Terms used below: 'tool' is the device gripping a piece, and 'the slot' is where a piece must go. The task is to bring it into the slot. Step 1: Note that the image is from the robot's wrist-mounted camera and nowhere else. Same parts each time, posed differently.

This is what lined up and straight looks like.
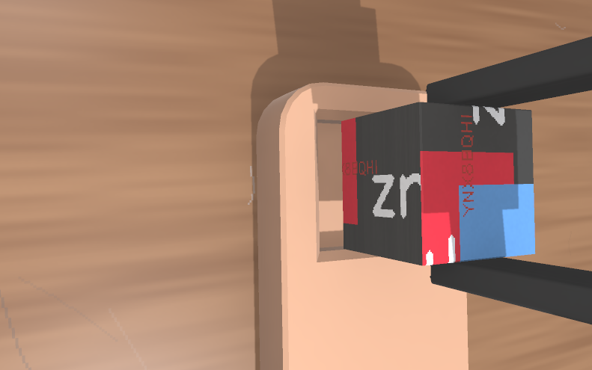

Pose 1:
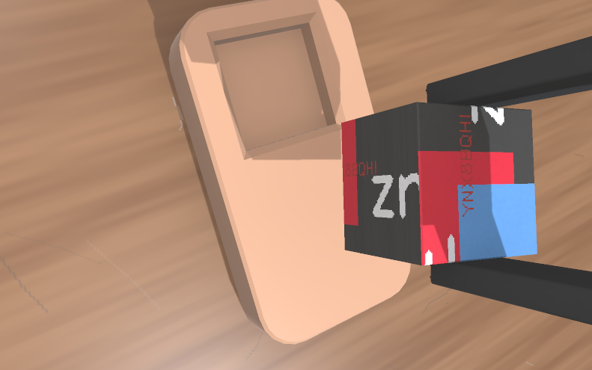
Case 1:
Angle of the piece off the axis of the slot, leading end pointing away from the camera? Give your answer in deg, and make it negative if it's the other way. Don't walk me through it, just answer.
1
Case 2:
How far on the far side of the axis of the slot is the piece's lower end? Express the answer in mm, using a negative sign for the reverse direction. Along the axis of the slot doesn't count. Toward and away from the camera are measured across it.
7
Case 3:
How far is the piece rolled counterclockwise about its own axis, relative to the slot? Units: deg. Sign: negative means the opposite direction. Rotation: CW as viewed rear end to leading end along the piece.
-17
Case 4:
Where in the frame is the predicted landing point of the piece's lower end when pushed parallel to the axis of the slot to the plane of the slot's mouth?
(326, 186)
